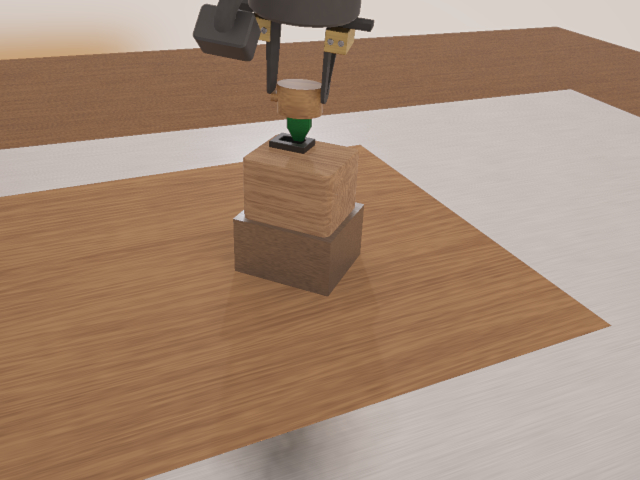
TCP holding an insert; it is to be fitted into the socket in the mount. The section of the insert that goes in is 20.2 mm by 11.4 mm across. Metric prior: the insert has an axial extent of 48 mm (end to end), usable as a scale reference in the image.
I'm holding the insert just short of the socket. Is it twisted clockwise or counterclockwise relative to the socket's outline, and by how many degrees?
Counterclockwise, 10 degrees.
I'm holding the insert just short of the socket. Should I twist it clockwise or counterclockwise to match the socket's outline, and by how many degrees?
Clockwise, 10 degrees.
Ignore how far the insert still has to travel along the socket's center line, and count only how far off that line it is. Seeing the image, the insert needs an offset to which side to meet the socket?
The left
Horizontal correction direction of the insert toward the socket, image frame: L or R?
L
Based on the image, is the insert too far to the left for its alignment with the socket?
No
